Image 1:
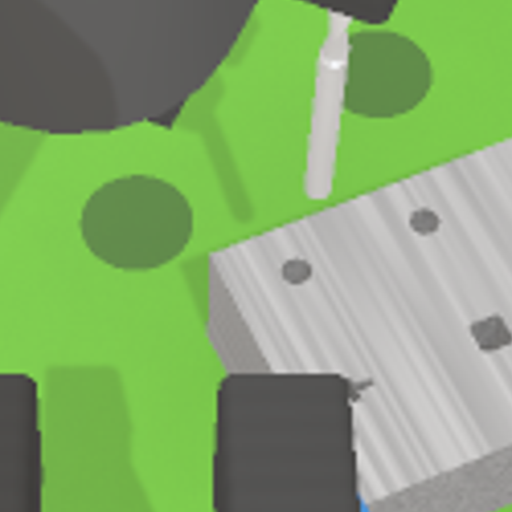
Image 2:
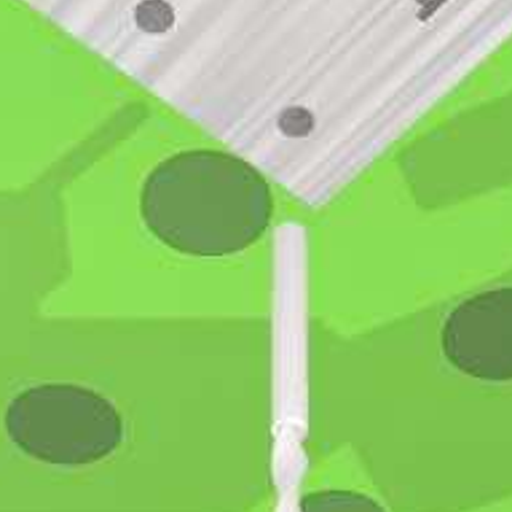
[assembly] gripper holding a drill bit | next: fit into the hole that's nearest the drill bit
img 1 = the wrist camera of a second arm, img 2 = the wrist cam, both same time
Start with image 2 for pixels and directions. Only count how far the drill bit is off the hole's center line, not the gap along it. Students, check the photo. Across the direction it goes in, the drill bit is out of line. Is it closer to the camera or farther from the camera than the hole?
Closer
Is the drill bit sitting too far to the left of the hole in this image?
Yes
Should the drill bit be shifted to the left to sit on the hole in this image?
No
